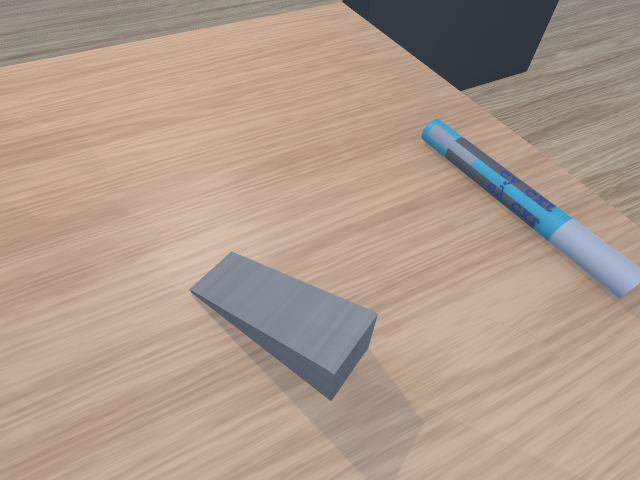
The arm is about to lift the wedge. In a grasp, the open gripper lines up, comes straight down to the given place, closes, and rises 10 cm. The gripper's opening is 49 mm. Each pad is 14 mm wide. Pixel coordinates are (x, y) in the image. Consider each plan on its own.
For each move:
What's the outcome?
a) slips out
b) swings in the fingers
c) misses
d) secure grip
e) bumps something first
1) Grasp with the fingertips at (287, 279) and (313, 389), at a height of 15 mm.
e
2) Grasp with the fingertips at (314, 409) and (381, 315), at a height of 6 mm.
d
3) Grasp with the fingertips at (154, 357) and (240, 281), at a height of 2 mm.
e
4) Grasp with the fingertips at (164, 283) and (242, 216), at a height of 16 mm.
c
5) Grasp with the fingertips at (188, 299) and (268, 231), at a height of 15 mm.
c
